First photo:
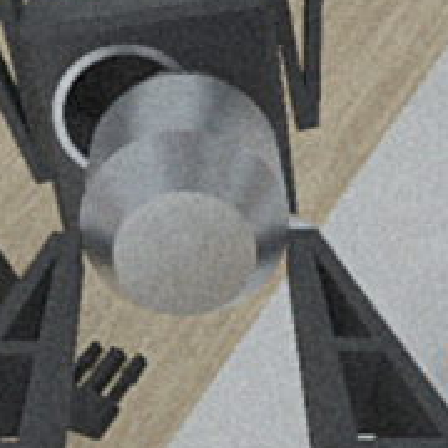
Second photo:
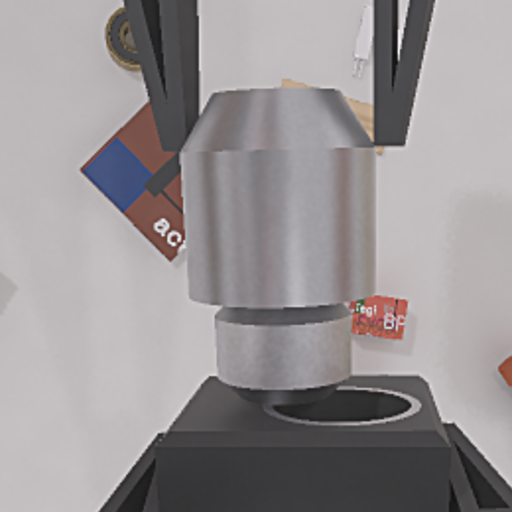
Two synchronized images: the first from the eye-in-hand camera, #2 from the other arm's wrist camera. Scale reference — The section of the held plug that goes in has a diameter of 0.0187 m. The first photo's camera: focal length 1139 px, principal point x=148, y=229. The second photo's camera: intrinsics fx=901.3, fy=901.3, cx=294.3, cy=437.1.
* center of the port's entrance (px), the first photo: x=127, y=115
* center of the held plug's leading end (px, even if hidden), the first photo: x=182, y=122
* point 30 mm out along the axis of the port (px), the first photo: x=118, y=212
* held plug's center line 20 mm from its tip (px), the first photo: x=183, y=182
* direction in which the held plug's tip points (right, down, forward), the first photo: [0.02, -0.47, 0.88]
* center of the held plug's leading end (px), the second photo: x=285, y=392
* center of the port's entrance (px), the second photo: x=341, y=405
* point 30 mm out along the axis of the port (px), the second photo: x=340, y=179
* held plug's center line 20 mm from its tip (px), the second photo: x=281, y=248
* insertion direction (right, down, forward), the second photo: [0.02, 0.96, 0.28]
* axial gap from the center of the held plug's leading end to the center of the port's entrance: 1.3 mm
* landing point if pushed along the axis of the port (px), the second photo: x=285, y=402
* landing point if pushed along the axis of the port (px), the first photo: x=182, y=119
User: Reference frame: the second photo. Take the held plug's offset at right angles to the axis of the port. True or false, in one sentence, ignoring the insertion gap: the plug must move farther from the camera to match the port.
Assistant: False, it must not move farther from the camera.
